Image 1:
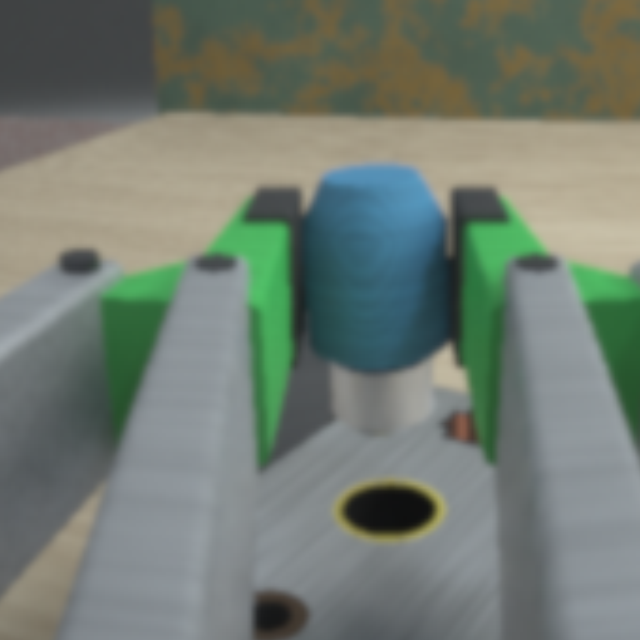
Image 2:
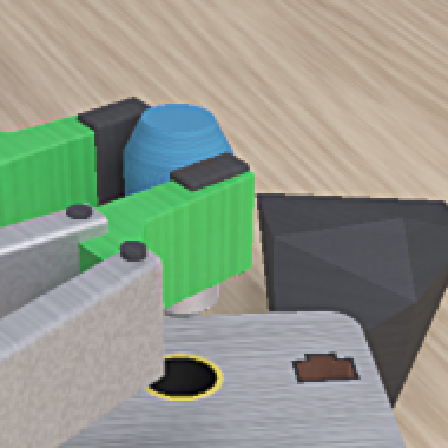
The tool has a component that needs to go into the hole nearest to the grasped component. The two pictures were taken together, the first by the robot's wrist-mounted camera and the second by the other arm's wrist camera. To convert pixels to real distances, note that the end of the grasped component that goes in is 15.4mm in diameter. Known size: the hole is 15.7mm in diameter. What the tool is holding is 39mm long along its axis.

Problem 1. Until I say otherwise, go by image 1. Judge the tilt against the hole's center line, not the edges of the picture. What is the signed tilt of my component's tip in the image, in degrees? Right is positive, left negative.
2°
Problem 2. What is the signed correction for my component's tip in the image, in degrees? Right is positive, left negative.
-2°
